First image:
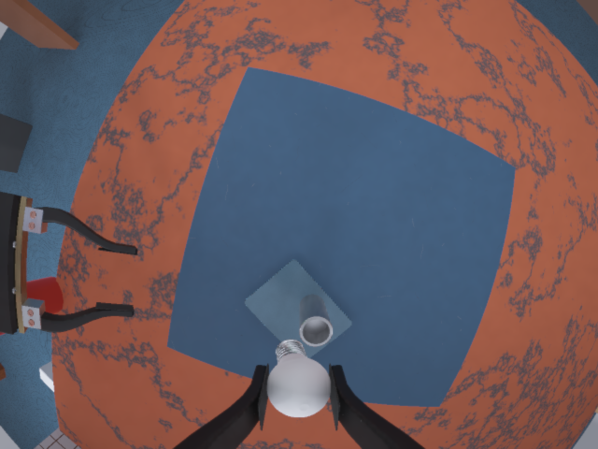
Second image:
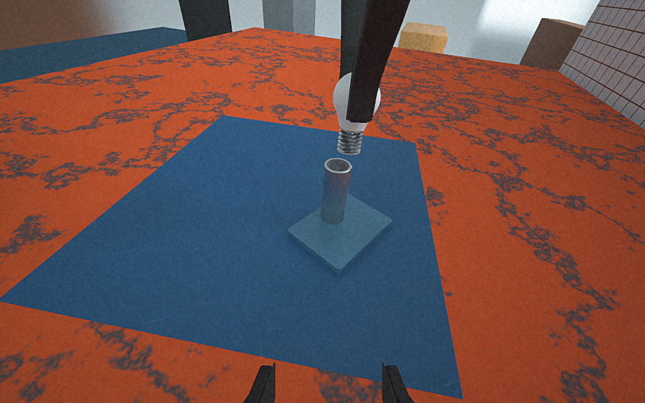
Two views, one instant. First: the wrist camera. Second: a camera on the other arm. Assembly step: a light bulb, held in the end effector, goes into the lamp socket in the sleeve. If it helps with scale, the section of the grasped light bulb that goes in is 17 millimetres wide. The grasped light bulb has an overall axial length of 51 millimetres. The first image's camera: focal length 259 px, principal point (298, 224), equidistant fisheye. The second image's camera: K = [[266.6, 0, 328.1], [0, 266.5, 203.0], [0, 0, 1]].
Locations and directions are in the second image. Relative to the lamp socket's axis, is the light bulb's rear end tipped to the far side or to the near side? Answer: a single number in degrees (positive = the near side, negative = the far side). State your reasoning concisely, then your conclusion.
If it were straight, the light bulb would be seen about 61° from end-on
It's seen about 70° from end-on
Its rear end leans 70 - 61 = 9° to the far side, so its leading end points to the near side
=> -9
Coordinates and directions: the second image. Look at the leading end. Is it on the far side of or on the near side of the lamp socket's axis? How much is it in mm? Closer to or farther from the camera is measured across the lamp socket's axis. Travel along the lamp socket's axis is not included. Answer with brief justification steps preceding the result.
The second image: leading end at (348, 151), lamp socket at (338, 165)
The first image: leading end at (289, 350), lamp socket at (316, 332)
Let g be the gap along the axis, d the offset away from the second image's camera, and s the offset to the right in the second image
s ≈ 6.4 mm
In the second image it looks 10.5 mm out along the axis: 0.85 g + 0.53 d - 0.01 s = 10.5
In the first image it looks -17.1 mm across the axis (right is positive): 0.92 d - 0.39 s = -17.1
Solving: g = 22.3 mm, d = -15.9 mm
=> 15.9 mm to the near side
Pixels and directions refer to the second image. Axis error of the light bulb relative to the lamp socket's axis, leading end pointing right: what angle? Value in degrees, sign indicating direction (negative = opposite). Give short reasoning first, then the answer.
Leading end at (348, 151)
10 mm back along its center line: (350, 137)
If it were straight, that would be at (350, 138)
The difference has a component of 0.2 px right
At about 1.45 px/mm, that's 0.2 / 1.45 = 0.1 mm
Its rear end leans asin(0.1 / 10) = 1° that way, so its leading end points left
=> -1
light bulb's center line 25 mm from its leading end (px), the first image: (295, 374)
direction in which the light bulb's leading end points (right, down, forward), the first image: [-0.15, -0.05, 0.99]
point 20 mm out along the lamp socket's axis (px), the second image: (340, 142)
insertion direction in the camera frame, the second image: [-0.08, 0.76, 0.65]
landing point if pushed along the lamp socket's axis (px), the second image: (344, 176)
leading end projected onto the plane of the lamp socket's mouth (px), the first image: (290, 335)
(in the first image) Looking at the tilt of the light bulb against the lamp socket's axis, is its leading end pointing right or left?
left
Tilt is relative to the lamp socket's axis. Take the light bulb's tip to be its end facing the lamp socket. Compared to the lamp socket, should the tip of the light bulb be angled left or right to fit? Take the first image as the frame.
Right.
